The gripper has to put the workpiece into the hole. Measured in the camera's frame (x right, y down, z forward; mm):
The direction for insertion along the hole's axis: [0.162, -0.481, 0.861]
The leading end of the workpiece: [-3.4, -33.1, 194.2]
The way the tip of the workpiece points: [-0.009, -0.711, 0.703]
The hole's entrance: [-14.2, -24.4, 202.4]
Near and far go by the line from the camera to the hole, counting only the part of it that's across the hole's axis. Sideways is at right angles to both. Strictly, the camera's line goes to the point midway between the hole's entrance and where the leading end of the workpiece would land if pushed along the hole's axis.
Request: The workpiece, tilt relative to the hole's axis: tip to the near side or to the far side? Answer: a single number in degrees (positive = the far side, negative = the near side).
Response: -10

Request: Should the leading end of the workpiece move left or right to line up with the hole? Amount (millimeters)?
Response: 4.1 mm left

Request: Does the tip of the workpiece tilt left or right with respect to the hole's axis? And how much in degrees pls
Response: 16° left

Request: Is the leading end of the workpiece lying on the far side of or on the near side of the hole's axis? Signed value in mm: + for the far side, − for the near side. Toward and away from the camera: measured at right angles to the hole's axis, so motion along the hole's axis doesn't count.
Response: -15.5
